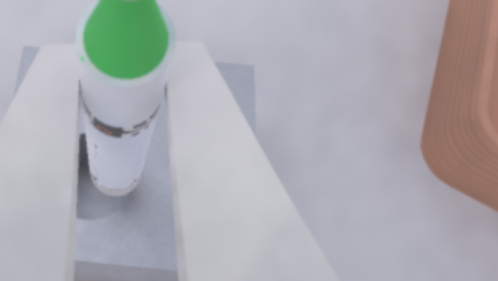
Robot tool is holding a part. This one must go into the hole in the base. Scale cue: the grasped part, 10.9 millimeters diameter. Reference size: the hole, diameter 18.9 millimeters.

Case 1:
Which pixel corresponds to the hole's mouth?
(91, 174)
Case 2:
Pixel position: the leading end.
(115, 169)
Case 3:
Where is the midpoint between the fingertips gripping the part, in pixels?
(122, 51)
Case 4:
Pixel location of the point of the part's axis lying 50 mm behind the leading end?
(120, 110)
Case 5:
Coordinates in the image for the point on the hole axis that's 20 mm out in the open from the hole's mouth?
(86, 143)
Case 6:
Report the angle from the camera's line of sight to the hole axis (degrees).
16.7°
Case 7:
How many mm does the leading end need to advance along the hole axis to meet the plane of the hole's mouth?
6.9 mm
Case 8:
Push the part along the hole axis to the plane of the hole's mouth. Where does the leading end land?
(116, 179)
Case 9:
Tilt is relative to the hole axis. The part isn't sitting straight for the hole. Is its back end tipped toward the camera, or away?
Toward
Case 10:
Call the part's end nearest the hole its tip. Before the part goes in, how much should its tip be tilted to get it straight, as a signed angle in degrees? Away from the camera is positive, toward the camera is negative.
-7.6°
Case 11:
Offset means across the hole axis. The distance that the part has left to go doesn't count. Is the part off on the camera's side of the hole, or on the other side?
the camera's side
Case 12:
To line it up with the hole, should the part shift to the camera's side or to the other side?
the other side
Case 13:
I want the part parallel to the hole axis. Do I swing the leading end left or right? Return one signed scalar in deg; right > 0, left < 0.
0.8
